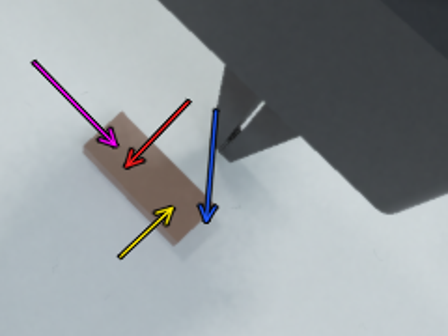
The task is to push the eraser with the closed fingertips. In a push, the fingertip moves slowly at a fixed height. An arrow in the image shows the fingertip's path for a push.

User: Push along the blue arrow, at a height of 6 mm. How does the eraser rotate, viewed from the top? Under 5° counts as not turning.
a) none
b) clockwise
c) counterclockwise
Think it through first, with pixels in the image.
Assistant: The push goes from (215, 110) to (206, 221).
In the image, it goes mostly down.
The center of mass is at (147, 178).
The push's line passes right of the center of mass.
Pushing down, right of the center of mass, turns it clockwise.
Answer: b
